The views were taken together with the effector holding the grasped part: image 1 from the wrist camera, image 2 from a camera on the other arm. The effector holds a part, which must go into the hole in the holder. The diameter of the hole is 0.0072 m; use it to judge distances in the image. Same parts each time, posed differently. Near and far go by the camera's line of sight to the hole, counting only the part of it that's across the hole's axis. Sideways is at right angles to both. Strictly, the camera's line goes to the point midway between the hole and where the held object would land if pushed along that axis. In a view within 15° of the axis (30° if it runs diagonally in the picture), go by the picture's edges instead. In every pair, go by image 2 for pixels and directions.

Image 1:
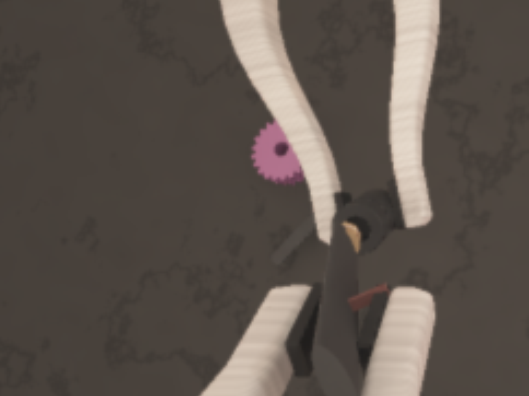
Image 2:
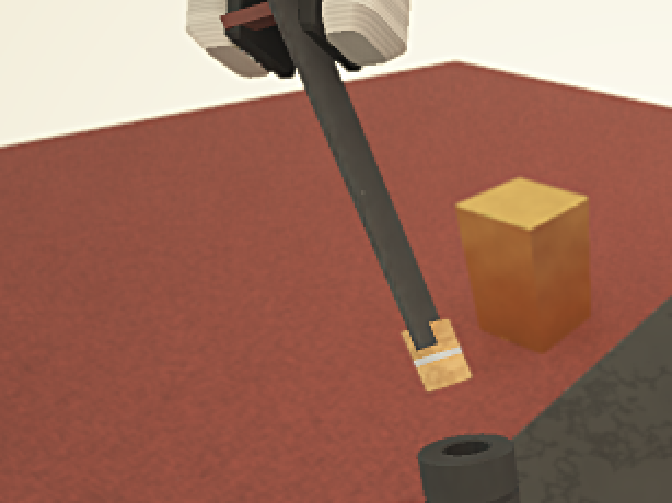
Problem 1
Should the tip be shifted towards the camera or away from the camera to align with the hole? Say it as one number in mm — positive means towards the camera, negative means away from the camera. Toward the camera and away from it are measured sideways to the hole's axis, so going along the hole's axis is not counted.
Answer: -0.9
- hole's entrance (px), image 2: [466, 446]
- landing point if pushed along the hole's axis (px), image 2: [459, 449]

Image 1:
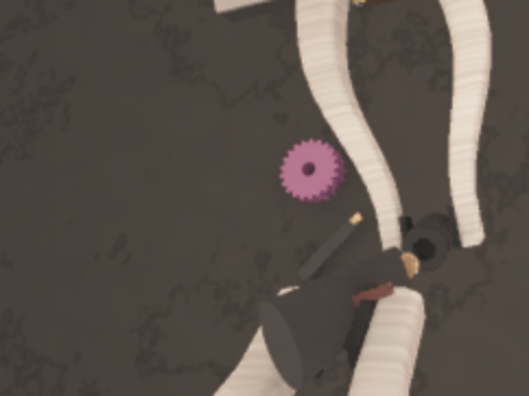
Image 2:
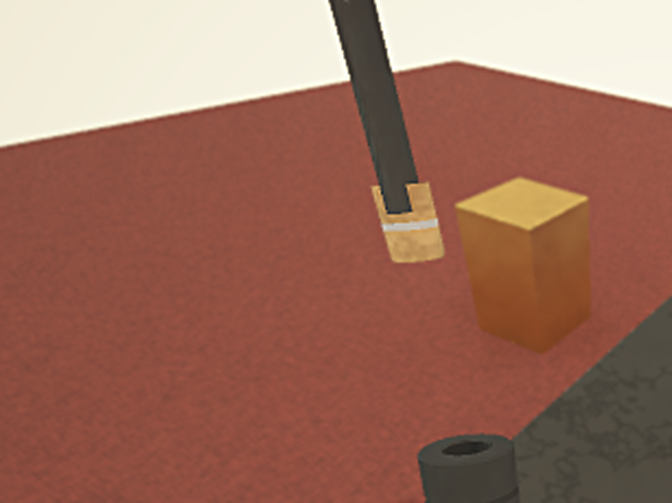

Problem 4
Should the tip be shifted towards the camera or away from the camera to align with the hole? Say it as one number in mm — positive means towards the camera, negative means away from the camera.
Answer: -2.4
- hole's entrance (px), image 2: [466, 446]
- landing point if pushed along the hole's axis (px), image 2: [449, 454]
